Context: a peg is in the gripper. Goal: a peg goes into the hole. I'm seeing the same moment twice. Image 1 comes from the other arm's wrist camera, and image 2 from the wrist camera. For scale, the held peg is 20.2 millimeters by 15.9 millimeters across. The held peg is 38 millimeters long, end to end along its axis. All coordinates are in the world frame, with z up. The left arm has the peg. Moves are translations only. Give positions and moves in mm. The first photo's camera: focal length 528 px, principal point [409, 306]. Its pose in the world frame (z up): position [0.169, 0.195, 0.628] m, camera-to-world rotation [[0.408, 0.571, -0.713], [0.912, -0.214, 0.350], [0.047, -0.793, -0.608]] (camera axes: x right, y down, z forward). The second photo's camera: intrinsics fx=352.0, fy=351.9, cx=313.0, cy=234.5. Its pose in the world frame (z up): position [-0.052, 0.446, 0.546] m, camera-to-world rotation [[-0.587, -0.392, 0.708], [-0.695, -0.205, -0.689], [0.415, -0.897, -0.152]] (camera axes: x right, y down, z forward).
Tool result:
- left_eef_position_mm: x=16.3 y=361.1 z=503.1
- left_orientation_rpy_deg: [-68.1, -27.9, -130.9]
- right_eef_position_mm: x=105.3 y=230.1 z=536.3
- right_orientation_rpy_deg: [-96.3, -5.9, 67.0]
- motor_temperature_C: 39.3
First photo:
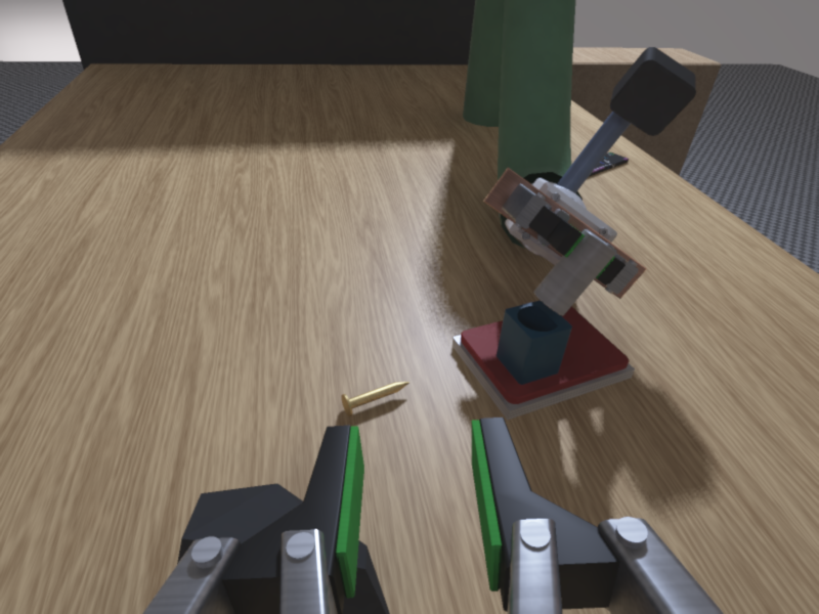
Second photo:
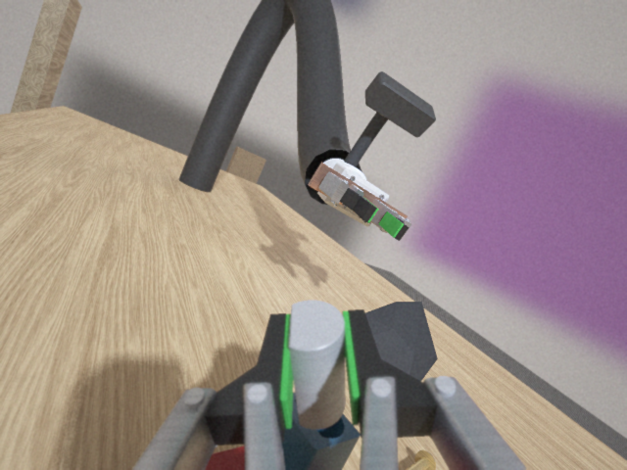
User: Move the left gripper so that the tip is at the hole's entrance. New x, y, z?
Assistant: x=16.4 y=355.6 z=496.1

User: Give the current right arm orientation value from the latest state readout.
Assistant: [-96.3, -5.9, 67.0]

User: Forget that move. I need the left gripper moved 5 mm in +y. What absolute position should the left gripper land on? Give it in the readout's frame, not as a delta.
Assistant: x=16.3 y=366.1 z=503.1
